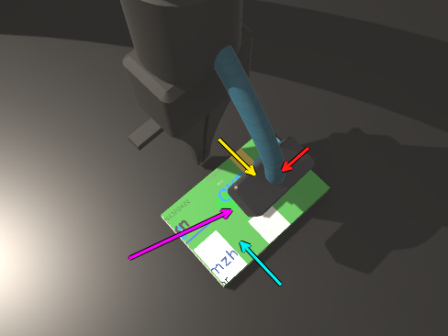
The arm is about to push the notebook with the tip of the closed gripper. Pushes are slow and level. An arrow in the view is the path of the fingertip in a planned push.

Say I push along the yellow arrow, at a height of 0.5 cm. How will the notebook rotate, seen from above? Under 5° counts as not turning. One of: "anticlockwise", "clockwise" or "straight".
clockwise
